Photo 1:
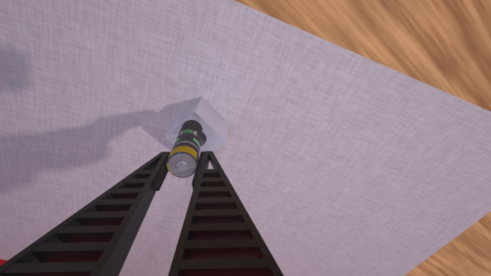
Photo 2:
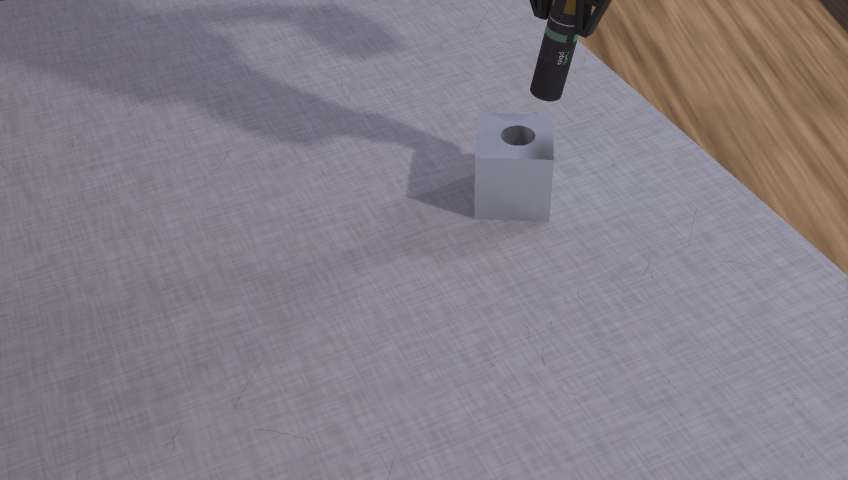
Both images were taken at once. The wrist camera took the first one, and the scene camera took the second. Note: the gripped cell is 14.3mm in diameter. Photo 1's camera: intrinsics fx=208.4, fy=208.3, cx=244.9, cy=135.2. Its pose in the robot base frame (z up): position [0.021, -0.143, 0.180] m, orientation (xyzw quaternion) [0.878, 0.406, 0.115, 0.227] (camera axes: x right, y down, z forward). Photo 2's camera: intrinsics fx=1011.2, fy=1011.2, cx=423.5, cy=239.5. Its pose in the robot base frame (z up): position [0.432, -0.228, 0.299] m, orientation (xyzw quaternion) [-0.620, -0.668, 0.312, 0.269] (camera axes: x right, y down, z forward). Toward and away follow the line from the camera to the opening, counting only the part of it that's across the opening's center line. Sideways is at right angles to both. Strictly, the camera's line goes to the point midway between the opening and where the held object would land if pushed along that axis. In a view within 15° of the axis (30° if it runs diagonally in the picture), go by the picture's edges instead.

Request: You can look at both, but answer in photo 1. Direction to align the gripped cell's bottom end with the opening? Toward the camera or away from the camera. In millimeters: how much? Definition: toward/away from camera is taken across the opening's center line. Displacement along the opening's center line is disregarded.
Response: Away, 15.2 mm

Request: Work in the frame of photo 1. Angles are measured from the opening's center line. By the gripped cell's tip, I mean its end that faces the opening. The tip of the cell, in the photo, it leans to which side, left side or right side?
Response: left

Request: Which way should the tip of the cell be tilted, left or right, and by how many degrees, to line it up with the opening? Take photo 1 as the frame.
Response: Right, 3 degrees

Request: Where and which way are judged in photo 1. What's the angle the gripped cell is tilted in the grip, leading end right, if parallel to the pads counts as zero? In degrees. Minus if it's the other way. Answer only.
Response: -7

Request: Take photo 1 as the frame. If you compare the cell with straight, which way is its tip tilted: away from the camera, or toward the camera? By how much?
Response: Away from the camera, 10 degrees
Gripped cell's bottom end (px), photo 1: (192, 129)
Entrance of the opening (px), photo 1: (196, 138)
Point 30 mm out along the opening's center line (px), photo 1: (188, 160)
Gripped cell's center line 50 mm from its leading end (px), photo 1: (182, 165)
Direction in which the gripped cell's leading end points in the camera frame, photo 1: [-0.14, -0.37, 0.92]
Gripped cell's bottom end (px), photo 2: (545, 92)
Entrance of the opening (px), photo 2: (517, 135)
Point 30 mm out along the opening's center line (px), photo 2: (520, 77)
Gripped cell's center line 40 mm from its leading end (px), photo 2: (567, 12)
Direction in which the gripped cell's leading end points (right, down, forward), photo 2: [-0.15, 0.74, 0.65]
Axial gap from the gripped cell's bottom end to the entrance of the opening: 15.3 mm
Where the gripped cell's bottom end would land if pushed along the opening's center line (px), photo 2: (543, 121)
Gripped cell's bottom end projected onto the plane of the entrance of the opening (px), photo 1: (196, 120)

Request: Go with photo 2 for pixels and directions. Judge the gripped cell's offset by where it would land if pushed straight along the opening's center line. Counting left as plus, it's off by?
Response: -11.2 mm

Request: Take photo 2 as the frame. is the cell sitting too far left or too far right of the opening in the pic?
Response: too far right

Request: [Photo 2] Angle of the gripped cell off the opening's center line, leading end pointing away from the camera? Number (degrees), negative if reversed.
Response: -1
